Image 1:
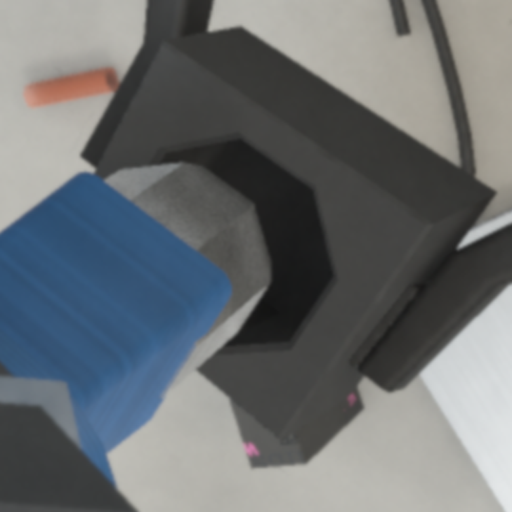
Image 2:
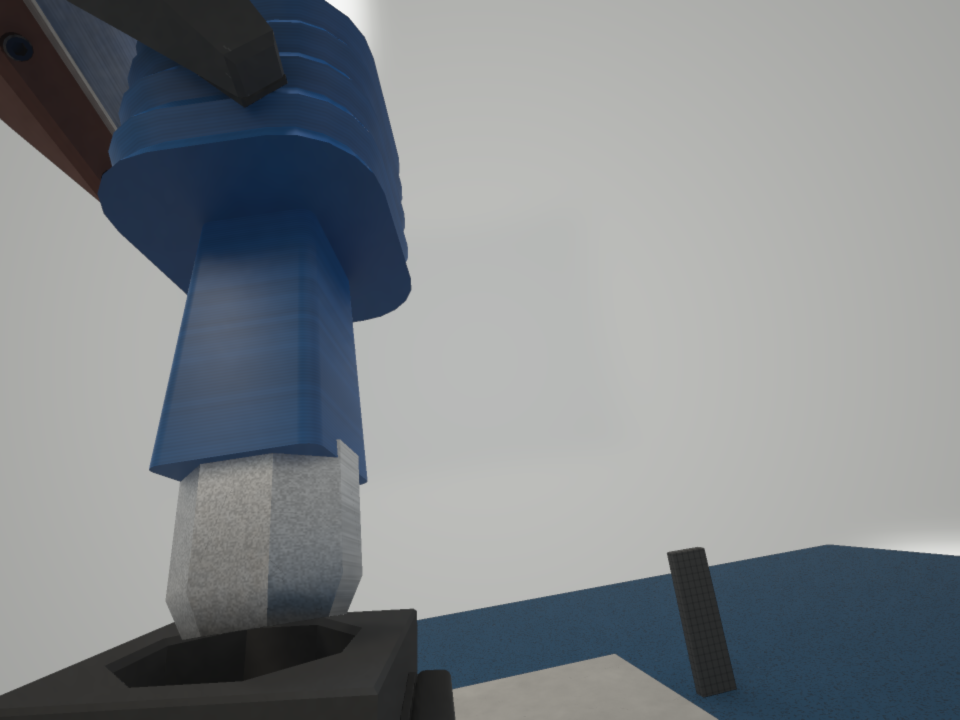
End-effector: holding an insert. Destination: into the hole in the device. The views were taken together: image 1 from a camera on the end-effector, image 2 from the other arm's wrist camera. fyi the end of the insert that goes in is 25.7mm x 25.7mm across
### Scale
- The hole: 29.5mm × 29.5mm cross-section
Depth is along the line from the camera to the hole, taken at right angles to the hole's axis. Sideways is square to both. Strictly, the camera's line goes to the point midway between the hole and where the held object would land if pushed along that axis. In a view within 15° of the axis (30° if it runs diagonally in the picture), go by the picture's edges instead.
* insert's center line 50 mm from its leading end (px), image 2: (280, 334)
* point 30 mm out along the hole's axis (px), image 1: (107, 294)
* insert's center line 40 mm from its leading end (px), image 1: (35, 359)
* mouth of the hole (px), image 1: (222, 246)
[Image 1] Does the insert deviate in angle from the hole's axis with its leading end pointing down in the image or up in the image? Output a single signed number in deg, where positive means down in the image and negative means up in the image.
-10
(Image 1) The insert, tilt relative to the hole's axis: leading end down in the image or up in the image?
up
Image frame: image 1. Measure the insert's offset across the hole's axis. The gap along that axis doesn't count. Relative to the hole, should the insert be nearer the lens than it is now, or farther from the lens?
Nearer
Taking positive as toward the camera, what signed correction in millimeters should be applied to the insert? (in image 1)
+1.7 mm
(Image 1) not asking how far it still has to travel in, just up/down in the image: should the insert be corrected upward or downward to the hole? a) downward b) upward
a
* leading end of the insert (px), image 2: (269, 626)
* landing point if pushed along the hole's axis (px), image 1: (204, 232)
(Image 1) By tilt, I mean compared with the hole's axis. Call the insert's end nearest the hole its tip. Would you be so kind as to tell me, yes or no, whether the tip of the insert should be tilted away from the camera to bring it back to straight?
Yes
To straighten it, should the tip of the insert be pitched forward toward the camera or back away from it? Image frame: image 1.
The tip should be pitched back away from the camera.
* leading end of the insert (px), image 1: (196, 235)
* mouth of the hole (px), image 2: (245, 644)
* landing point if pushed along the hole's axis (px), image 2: (267, 643)
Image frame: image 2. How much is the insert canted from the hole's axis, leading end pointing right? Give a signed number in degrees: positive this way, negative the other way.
1
